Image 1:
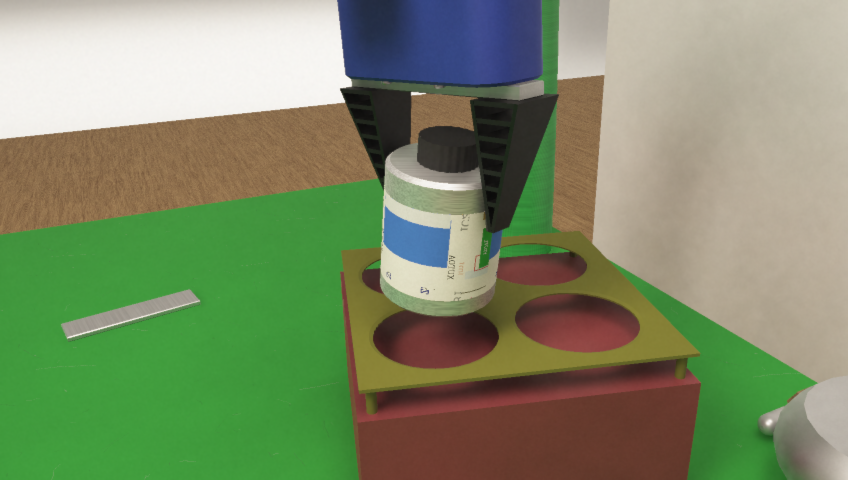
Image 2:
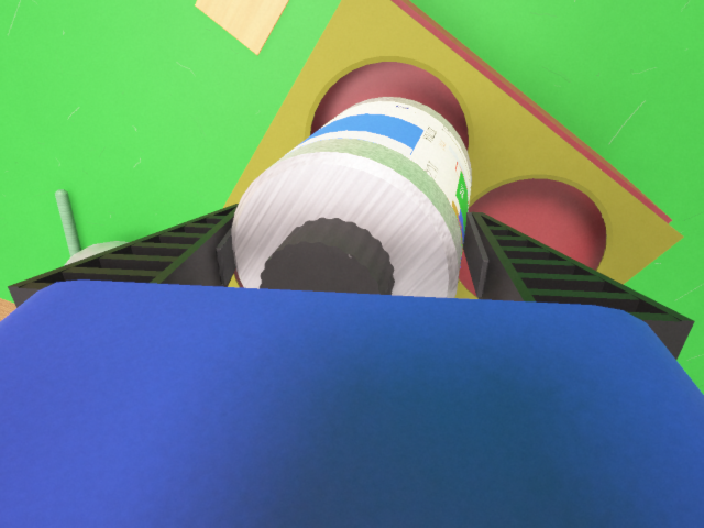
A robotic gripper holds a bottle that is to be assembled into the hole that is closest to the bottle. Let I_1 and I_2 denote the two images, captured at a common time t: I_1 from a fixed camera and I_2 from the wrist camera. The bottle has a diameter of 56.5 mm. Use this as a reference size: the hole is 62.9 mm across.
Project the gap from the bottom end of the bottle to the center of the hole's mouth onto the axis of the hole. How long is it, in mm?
22.3 mm

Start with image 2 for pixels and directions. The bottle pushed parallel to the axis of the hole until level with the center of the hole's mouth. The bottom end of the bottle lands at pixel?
[394, 159]

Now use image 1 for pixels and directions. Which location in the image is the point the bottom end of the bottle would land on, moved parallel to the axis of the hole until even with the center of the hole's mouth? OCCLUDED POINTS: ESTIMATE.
[437, 327]

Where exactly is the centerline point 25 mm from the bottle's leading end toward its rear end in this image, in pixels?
[440, 243]

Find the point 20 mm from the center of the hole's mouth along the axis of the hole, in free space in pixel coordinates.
[435, 296]

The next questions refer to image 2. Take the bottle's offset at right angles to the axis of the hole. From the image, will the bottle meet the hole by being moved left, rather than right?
Yes

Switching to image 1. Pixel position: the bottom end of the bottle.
[437, 287]

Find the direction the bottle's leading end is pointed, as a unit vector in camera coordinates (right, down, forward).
[-0.07, 0.89, 0.46]

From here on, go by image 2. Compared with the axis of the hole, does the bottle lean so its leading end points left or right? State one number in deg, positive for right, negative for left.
+7

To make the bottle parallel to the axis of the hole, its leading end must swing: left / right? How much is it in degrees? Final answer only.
left, 7°

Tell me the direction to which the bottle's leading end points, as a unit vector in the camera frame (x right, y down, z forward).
[0.26, -0.49, 0.83]

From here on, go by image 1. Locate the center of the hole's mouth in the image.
[435, 332]

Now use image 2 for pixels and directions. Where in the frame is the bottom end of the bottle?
[390, 178]

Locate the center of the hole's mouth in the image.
[387, 148]

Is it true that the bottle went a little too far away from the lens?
Yes

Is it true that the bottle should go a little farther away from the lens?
No

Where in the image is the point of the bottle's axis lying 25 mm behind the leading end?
[375, 205]
